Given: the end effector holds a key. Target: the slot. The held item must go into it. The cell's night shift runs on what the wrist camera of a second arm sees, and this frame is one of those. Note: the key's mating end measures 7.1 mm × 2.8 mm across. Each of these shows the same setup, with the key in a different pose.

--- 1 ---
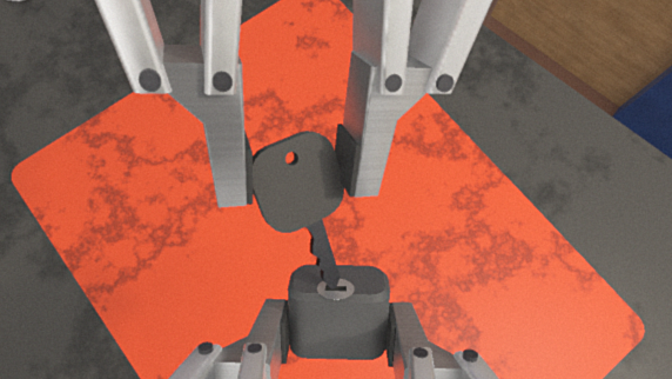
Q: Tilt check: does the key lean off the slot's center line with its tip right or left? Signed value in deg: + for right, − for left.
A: 16
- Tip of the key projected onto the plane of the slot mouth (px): (332, 287)

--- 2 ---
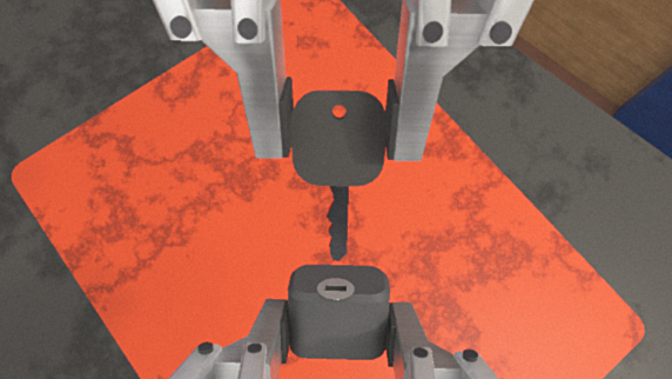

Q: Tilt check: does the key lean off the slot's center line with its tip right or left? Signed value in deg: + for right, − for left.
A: 0
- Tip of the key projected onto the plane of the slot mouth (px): (335, 288)
